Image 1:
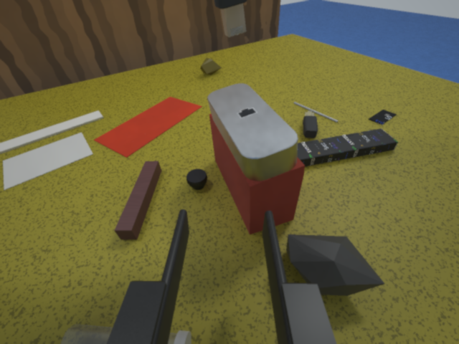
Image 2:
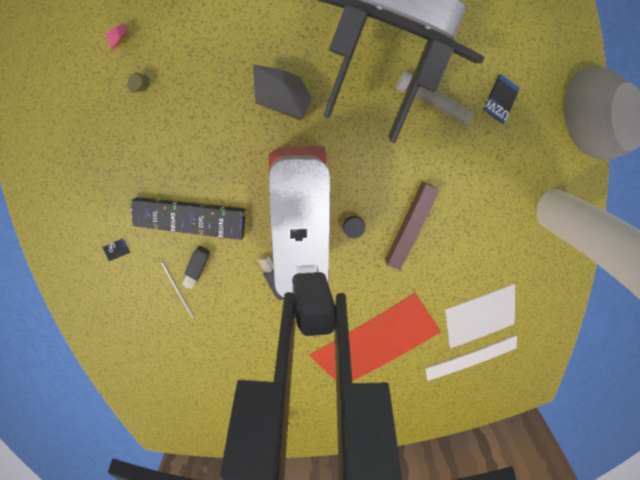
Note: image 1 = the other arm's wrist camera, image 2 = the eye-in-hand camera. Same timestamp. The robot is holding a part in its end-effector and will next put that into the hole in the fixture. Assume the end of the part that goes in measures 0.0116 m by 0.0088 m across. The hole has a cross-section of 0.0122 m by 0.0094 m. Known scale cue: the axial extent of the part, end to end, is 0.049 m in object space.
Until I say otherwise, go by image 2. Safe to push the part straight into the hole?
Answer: Yes. It's lined up and straight, so slide it straight in.
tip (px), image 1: [235, 33]
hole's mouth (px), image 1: [247, 112]
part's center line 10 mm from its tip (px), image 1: [232, 14]
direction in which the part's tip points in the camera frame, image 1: [0.18, 0.68, 0.71]
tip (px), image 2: [306, 270]
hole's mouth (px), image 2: [298, 233]
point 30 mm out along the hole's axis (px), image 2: [302, 250]
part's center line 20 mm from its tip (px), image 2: [310, 289]
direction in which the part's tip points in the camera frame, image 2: [-0.13, -0.37, 0.92]
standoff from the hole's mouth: 55.9 mm
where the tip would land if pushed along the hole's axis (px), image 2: [298, 233]
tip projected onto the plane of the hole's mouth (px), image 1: [246, 112]
